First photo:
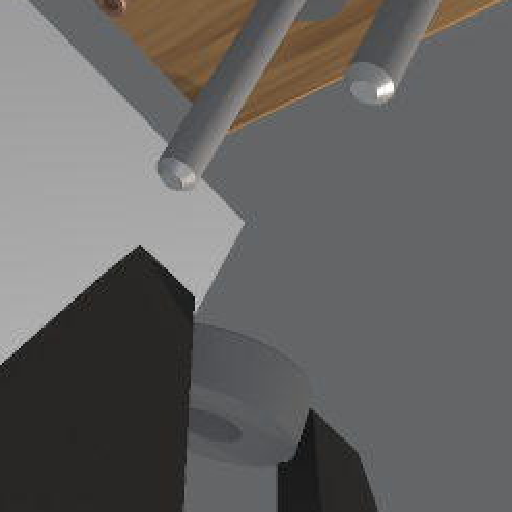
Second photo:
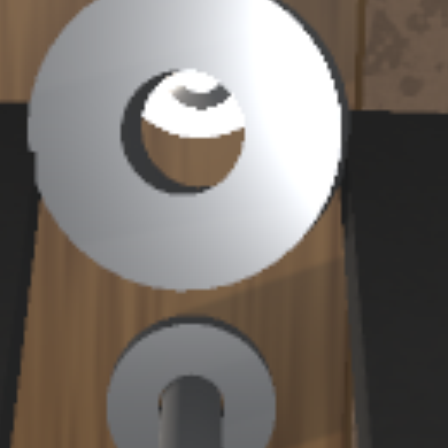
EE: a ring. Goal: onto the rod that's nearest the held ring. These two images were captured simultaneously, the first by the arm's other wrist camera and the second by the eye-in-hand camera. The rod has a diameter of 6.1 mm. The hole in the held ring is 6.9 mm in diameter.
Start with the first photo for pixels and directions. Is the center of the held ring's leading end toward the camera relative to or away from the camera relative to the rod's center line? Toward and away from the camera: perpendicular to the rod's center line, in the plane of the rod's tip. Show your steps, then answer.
Leading end at (227, 369), rod at (364, 91)
Gap along the axis ≈ 41.2 mm
Pushed straight on, it lands at (373, 88)
Its miss has a component of 7.4 px toward the camera
Scale that way ≈ 6.38 px/mm
Offset = 7.4 / 6.38 = 1.2 mm
Final answer: toward

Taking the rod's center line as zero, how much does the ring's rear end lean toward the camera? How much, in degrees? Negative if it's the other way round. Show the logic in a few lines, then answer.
Leading end at (227, 369)
10 mm back along its center line: (195, 460)
If it were straight, that would be at (184, 451)
The difference has a component of 4.5 px away from the camera
At about 4.59 px/mm, that's 4.5 / 4.59 = 1.0 mm
Its rear end leans asin(1.0 / 10) = 6° that way, so its leading end points toward the camera
Final answer: -6

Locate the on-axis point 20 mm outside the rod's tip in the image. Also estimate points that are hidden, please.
(298, 216)

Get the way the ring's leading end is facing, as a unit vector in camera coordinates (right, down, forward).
[0.30, -0.87, 0.38]

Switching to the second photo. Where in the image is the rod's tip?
(201, 71)

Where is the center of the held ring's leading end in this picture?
(200, 127)

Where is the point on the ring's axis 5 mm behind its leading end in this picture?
(185, 131)

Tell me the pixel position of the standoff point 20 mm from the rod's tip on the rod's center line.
(201, 84)

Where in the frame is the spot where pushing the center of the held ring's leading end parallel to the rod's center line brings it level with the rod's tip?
(199, 89)
